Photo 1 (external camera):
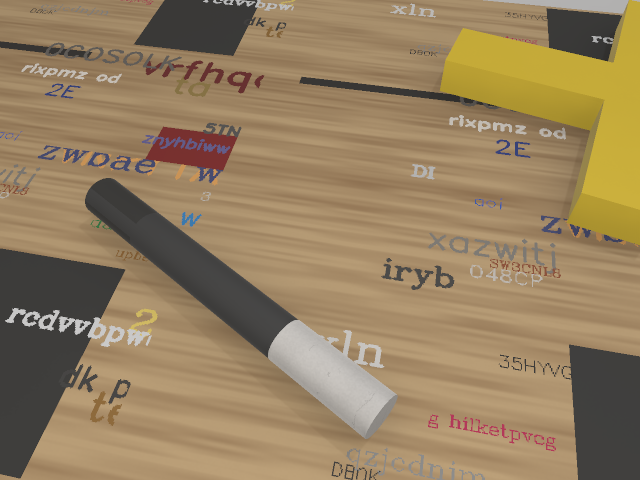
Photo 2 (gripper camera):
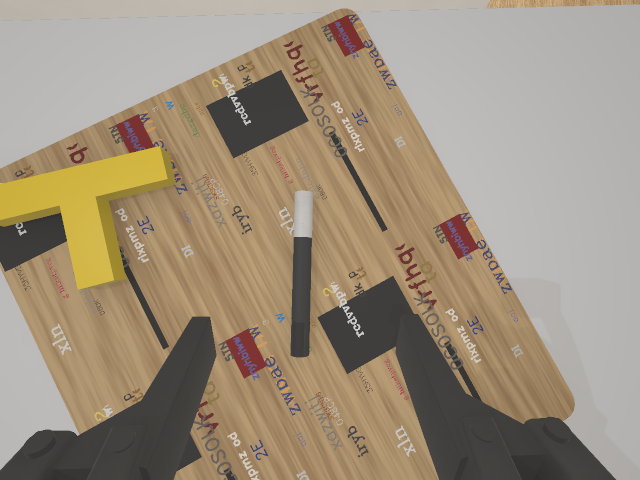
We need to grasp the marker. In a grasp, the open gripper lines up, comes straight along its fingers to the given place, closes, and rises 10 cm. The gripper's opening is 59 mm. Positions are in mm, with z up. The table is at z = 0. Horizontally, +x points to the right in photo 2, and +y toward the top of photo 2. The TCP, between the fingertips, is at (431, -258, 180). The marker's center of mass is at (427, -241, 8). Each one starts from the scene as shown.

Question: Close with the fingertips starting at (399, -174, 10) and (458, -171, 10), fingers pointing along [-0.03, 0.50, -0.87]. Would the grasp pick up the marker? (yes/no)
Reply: yes

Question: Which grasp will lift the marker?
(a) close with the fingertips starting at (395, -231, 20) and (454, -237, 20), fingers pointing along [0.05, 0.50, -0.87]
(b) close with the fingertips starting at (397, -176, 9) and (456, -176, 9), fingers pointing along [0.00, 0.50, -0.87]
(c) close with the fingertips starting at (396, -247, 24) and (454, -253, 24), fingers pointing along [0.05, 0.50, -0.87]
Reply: (b)

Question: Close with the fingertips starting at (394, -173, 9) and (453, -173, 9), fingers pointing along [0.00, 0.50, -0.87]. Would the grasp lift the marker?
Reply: Yes

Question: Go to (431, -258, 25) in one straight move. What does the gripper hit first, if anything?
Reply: Nothing

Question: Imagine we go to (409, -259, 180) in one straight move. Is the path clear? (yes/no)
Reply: yes

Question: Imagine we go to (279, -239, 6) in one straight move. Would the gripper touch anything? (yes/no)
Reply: yes
